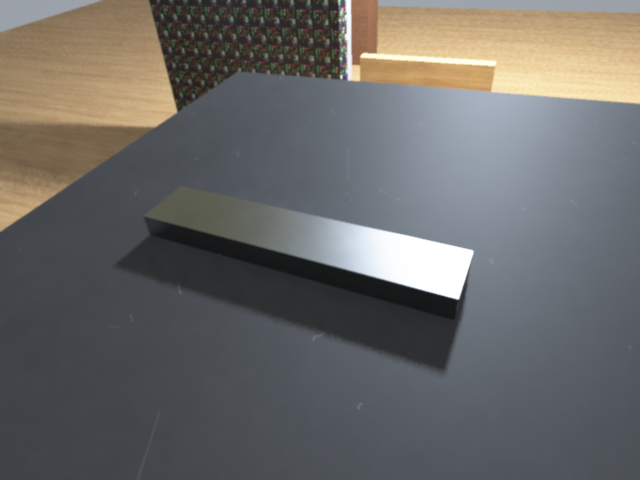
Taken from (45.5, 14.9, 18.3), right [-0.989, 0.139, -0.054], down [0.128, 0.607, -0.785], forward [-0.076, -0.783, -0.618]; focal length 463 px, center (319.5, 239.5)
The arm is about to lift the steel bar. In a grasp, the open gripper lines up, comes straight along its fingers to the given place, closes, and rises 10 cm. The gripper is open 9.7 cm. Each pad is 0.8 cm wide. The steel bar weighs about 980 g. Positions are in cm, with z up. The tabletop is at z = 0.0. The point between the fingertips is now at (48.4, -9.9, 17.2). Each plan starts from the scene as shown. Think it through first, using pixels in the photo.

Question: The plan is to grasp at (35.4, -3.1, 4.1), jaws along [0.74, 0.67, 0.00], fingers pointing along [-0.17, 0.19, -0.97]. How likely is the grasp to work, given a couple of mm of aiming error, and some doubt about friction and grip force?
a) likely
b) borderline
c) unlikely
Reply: Open fingertips: (433, 271) and (517, 179)
Their height above the table: 4.1 cm
Way in: clear.
Between the pads: nothing. They close 2.5 cm short of it.
Answer: c

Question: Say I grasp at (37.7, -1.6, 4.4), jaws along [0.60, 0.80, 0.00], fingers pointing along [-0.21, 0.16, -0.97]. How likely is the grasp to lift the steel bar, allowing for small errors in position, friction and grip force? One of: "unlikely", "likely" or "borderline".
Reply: Open fingertips: (412, 304) and (474, 188)
Their height above the table: 4.4 cm
Way in: clear.
Between the pads: nothing. They close 2.8 cm short of it.
Answer: unlikely

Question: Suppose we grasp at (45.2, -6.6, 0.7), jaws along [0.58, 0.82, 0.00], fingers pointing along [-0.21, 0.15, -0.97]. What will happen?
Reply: Open fingertips: (244, 306) and (326, 209)
Their height above the table: 0.7 cm
Way in: clear.
The fingers overlap it by 1.0 cm from their tips.
Width at the pads: 3.9 cm
Once gripped, the pads press on it head-on.
Weight: about 980 g
Center of mass: (296, 242)
The pads can hold that.
Answer: It's held firmly, and lifts cleanly.

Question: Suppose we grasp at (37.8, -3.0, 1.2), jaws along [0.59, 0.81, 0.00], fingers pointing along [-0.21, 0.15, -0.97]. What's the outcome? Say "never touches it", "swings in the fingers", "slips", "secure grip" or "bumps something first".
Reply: Open fingertips: (399, 332) and (456, 221)
Their height above the table: 1.2 cm
Way in: clear.
The fingers overlap it by 0.5 cm from their tips.
Width at the pads: 3.9 cm
Once gripped, the pads press on it head-on.
Weight: about 980 g
Center of mass: (296, 242)
That's more twist than the pads can resist.
Answer: swings in the fingers

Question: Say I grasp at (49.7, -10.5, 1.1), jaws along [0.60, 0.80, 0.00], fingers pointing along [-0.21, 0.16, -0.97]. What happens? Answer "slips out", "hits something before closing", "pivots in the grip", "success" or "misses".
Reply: Open fingertips: (162, 264) and (258, 184)
Their height above the table: 1.1 cm
Way in: clear.
The fingers overlap it by 0.6 cm from their tips.
Width at the pads: 3.9 cm
Once gripped, the pads press on it about 5° from head-on.
Weight: about 980 g
Center of mass: (296, 242)
That's more twist than the pads can resist.
Answer: pivots in the grip
